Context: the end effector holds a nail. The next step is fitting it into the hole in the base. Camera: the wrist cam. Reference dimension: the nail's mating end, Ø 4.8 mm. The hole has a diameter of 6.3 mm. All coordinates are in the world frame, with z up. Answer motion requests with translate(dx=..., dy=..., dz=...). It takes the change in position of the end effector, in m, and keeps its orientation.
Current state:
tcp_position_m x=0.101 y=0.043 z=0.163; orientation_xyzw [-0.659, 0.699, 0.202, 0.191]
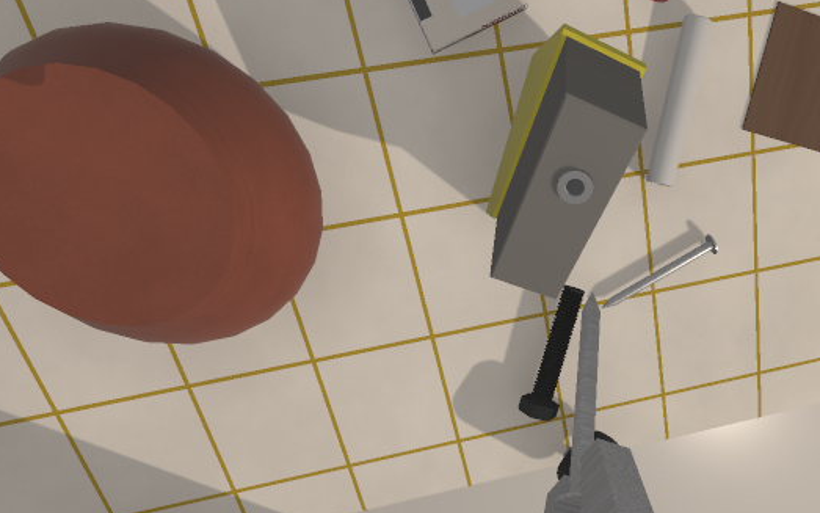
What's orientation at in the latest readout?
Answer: [-0.659, 0.699, 0.202, 0.191]
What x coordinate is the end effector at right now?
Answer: 0.101
